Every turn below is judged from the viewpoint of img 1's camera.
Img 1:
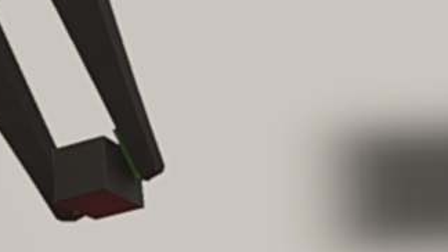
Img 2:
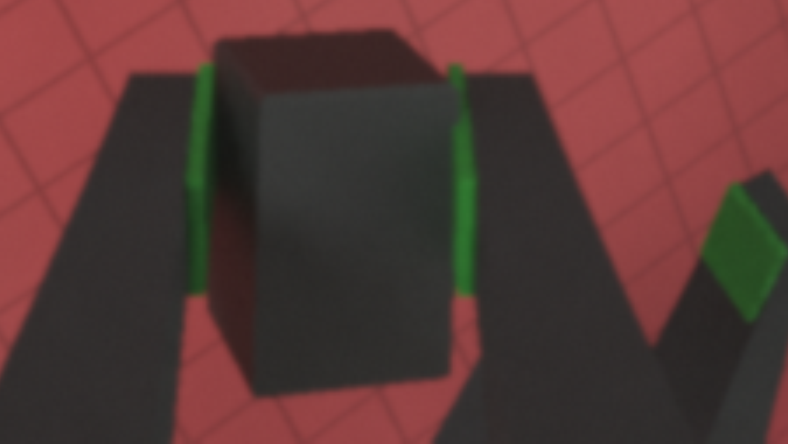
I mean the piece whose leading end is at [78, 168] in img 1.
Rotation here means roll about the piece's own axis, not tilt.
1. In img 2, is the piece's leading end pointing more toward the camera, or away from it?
Away

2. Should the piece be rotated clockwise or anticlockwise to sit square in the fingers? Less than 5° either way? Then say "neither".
Anticlockwise

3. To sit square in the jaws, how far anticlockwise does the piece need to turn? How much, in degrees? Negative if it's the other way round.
16

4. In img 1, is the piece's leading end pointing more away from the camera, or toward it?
Toward
